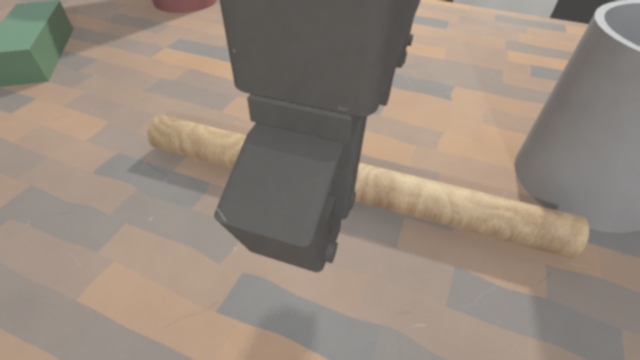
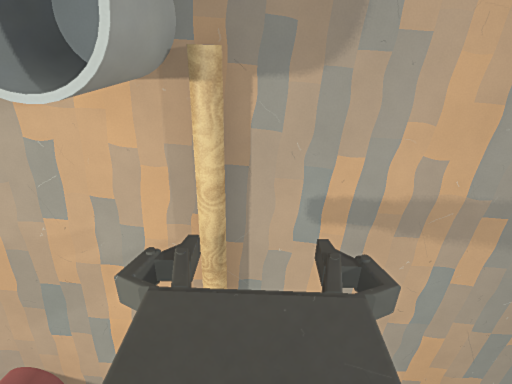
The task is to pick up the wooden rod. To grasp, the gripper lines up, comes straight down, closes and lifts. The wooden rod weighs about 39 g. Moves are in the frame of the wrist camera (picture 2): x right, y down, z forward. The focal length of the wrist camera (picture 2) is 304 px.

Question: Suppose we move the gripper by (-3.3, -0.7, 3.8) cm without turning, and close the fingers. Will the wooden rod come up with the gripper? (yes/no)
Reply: no
